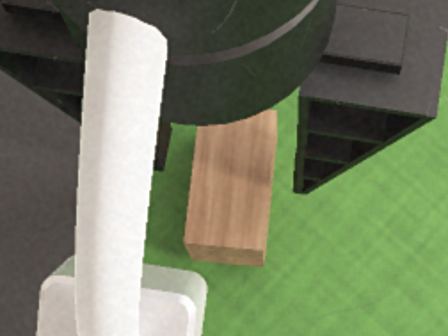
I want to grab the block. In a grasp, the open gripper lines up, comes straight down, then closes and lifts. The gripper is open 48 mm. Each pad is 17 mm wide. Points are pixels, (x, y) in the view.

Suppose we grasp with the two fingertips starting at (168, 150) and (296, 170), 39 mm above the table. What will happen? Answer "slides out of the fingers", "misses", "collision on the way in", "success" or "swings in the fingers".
misses
